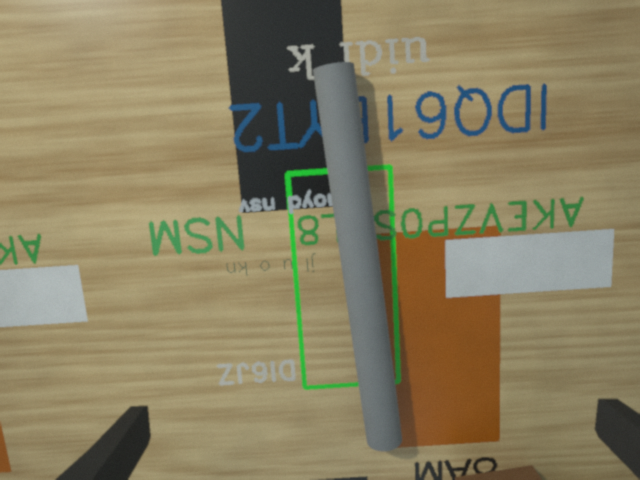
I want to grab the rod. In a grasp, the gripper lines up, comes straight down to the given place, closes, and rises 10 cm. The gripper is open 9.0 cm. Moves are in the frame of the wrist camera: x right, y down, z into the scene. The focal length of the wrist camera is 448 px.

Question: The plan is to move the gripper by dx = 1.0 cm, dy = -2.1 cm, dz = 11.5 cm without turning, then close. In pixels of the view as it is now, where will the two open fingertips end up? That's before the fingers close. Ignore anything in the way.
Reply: (265, 274) and (462, 270)

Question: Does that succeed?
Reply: No.

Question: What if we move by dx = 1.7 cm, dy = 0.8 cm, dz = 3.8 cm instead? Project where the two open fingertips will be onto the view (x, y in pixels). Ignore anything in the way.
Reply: (259, 393) and (573, 388)
